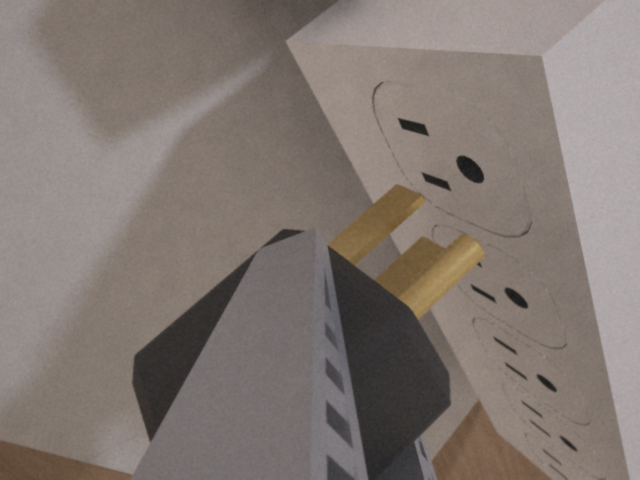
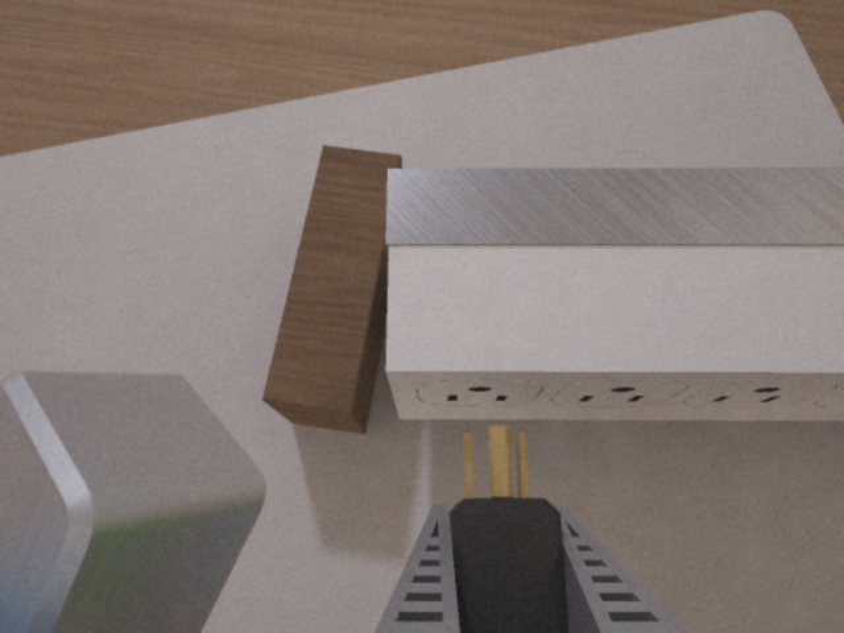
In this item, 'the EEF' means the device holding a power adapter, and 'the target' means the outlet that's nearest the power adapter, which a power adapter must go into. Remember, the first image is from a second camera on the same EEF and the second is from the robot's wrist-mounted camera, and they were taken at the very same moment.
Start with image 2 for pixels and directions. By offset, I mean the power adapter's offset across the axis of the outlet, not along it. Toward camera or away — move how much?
8.8 mm away from the camera.

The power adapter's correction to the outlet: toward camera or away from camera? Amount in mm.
Away from camera, 8.8 mm.

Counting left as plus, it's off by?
-4.0 mm

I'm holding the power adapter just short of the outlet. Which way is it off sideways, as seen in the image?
Right.
